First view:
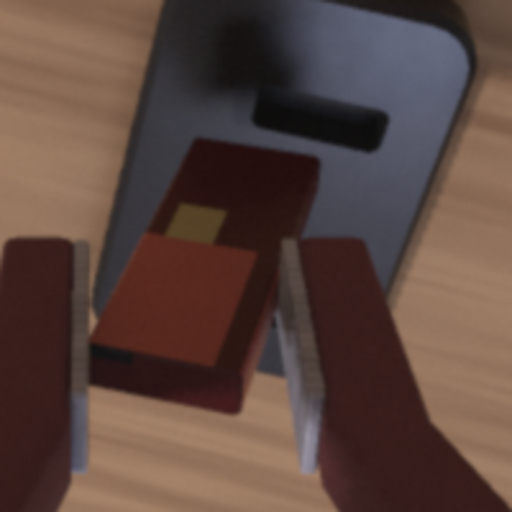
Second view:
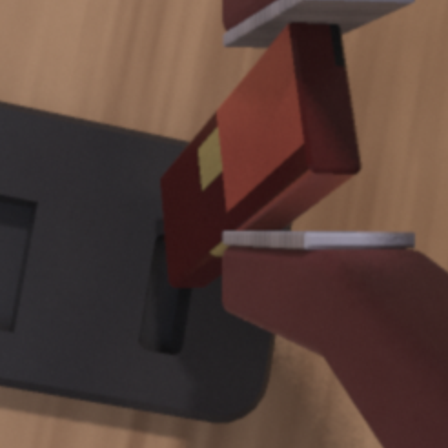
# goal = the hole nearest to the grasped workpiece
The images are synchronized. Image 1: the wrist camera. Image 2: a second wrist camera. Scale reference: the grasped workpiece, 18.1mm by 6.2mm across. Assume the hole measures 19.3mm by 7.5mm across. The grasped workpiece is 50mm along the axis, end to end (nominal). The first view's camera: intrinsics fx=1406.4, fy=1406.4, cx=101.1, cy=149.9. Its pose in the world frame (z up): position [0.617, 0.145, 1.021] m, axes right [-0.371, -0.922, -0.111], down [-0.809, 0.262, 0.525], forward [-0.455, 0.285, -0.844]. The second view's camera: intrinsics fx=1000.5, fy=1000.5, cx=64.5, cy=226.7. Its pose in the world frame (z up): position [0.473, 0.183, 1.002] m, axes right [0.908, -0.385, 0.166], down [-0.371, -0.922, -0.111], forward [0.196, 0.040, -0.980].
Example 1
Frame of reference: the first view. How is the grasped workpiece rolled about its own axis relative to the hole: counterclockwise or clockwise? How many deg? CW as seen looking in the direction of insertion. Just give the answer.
counterclockwise, 11°

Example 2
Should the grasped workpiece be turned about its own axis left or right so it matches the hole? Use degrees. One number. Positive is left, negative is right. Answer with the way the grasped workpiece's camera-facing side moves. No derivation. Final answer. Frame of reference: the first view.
-11

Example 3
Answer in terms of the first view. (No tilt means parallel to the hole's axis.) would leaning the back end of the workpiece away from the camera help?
yes

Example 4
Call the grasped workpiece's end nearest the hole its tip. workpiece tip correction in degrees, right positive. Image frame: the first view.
-11

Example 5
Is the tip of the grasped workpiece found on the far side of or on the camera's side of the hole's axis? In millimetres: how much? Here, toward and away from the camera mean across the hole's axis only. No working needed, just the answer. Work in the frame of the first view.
far side, 0.1 mm
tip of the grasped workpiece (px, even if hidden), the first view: [255, 163]
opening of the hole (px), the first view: [320, 119]
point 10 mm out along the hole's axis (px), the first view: [321, 156]
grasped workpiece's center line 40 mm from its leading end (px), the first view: [183, 330]
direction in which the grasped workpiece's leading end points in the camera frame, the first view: [0.30, -0.47, 0.83]
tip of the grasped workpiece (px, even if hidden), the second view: [182, 231]
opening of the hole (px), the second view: [168, 294]
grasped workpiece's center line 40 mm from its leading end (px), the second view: [289, 128]
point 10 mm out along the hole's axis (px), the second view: [186, 291]
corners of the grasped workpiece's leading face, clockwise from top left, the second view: [161, 178], [194, 178], [204, 285], [171, 285]
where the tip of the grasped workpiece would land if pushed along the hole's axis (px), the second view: [162, 239]
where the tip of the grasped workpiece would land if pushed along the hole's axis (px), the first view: [257, 120]
